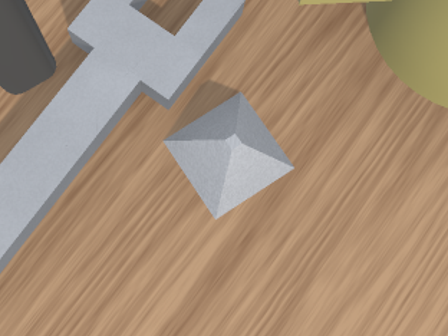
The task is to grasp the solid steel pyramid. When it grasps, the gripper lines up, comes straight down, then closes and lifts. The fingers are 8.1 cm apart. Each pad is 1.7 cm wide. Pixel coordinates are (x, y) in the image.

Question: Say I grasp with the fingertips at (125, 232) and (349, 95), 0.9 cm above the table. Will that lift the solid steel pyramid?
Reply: No
